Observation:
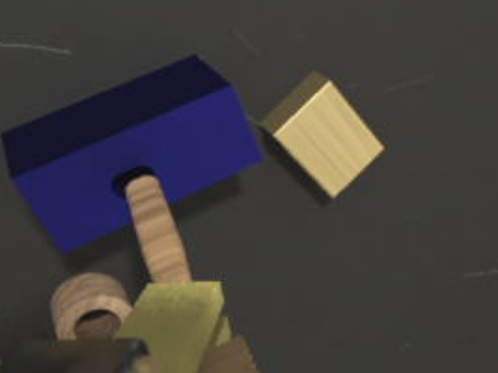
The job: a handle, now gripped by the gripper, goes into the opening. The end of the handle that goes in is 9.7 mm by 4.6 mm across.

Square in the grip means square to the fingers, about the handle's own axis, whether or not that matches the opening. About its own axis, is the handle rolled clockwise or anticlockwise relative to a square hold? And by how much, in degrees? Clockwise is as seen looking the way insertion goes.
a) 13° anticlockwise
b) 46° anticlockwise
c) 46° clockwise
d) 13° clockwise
a

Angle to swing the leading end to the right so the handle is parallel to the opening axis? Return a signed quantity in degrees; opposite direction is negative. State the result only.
-5
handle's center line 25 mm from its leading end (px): (152, 218)
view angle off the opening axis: 24°
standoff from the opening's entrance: 2.1 mm
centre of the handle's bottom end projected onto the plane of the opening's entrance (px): (138, 179)
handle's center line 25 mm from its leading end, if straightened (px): (160, 215)
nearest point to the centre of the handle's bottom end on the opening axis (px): (135, 184)
